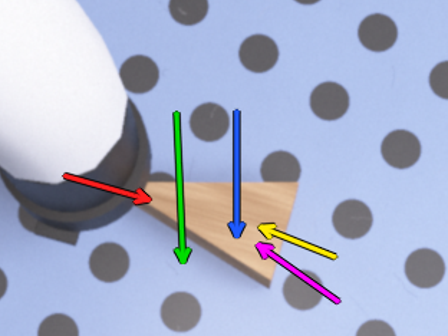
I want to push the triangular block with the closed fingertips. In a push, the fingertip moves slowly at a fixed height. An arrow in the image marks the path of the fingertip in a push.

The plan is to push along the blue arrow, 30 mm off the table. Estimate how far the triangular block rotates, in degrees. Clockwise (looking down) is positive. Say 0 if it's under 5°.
27
